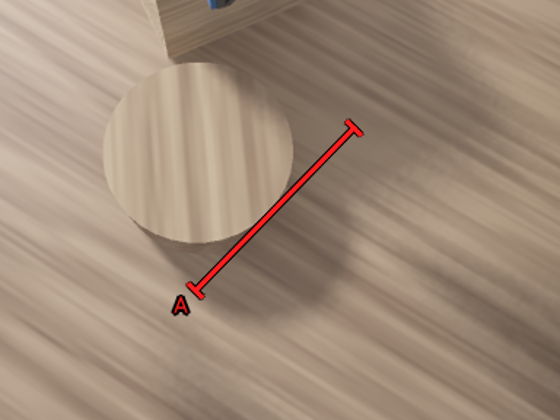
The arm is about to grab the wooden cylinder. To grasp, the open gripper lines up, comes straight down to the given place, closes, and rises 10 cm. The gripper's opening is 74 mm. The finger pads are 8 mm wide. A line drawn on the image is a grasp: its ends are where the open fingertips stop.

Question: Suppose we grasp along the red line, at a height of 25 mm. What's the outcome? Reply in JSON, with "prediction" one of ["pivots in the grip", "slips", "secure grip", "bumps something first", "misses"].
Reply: {"prediction": "misses"}
